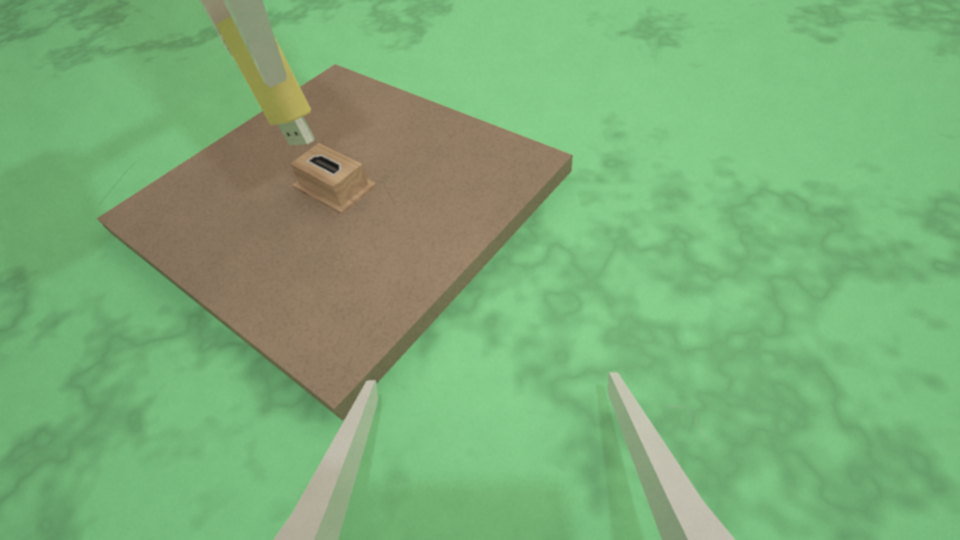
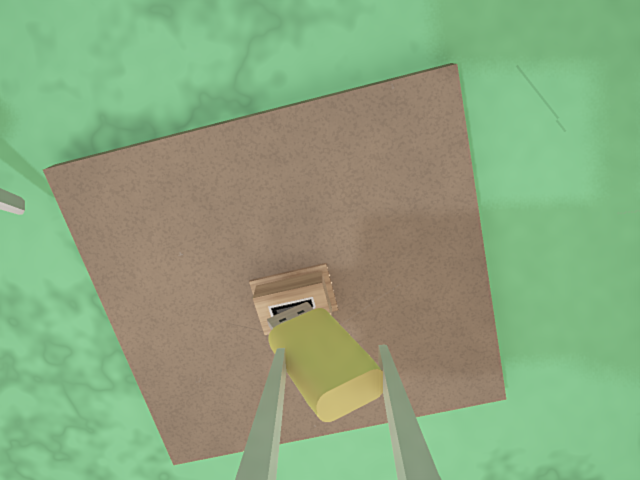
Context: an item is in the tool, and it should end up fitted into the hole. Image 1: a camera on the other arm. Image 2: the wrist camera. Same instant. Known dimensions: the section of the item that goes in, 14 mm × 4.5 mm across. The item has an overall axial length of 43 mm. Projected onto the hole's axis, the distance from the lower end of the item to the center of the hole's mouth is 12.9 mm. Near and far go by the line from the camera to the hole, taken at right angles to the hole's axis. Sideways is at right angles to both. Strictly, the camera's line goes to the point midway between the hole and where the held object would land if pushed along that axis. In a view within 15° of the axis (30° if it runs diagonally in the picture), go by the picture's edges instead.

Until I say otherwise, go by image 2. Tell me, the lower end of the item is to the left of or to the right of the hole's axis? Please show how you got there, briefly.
Tip at (288, 315), hole at (292, 309)
Gap along the axis ≈ 12.9 mm
Pushed straight in, it lands at (290, 297)
Its miss has a component of 3.6 px to the left
Scale that way ≈ 2.94 px/mm
Offset = 3.6 / 2.94 = 1.2 mm
Final answer: Left
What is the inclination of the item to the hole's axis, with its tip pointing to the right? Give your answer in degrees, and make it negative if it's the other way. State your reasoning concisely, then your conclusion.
Tip at (288, 315)
30 mm back along its center line: (329, 367)
If it were straight, that would be at (281, 371)
The difference has a component of 47.3 px to the right
At about 3.77 px/mm, that's 47.3 / 3.77 = 12.5 mm
Its tail end leans asin(12.5 / 30) = 25° that way, so its tip points to the left
Final answer: -25
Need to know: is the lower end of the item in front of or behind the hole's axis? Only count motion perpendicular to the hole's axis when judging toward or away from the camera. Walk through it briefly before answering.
Image 2: tip at (288, 315), hole at (292, 309)
Image 1: tip at (303, 142), hole at (325, 163)
Let g be the gap along the axis, d the offset away from image 2's camera, and s the offset to the right in image 2
s ≈ -1.2 mm
In image 2 it looks 2.0 mm out along the axis: 0.48 g + 0.88 d + 0.01 s = 2.0
In image 1 it looks 9.3 mm out along the axis: 0.81 g + 0.09 d + 0.58 s = 9.3
Solving: g = 12.9 mm, d = -4.7 mm
Final answer: In front
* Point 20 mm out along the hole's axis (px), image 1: (307, 118)
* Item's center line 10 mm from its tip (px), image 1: (289, 115)
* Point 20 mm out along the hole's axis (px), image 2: (289, 340)
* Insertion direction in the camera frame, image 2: [0.00, -0.35, 0.94]
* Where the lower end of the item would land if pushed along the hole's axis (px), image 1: (315, 170)
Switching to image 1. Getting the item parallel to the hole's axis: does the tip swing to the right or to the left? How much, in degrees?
5 degrees left
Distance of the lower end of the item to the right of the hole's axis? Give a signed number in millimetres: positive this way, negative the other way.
-4.4
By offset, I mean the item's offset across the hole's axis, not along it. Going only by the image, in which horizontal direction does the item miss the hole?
Leftward
